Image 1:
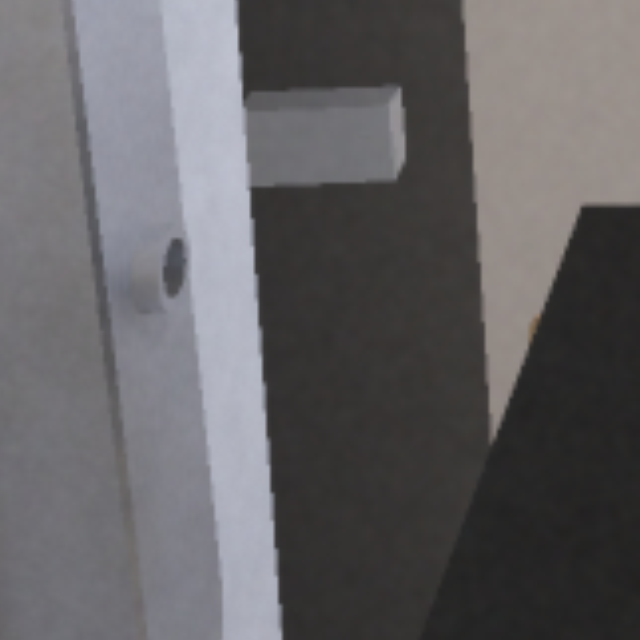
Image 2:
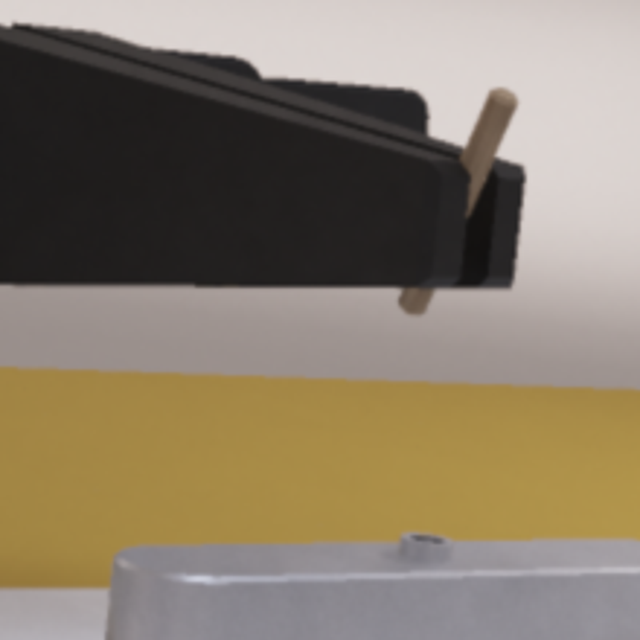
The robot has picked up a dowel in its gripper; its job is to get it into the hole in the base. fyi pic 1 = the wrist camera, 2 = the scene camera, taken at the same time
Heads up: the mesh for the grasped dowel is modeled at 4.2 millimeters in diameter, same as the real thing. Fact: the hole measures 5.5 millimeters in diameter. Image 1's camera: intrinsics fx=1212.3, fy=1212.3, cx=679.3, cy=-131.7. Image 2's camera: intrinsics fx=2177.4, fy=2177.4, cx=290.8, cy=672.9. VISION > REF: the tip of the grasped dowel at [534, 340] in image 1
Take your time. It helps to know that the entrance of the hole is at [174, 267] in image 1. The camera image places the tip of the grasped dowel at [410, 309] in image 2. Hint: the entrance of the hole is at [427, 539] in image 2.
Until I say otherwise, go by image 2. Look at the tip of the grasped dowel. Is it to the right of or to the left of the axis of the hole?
left

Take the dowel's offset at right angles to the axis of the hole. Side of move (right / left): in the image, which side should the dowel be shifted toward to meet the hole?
Right

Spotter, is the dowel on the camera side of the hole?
Yes

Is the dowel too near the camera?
Yes

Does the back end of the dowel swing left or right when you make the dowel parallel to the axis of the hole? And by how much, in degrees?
15° left

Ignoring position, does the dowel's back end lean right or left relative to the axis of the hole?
right

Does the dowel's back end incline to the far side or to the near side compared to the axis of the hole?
near side
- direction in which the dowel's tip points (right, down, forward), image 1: [-0.86, 0.06, -0.50]
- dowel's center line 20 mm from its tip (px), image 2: [463, 189]
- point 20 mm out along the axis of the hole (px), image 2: [446, 404]
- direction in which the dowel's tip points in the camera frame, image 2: [-0.32, 0.71, 0.63]
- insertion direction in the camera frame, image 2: [-0.12, 0.96, 0.26]
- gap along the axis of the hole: 34 mm
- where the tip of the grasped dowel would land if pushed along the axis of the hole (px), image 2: [378, 543]
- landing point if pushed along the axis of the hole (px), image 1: [193, 356]

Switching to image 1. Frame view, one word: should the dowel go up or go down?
up

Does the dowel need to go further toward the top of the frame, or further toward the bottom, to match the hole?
Further toward the top
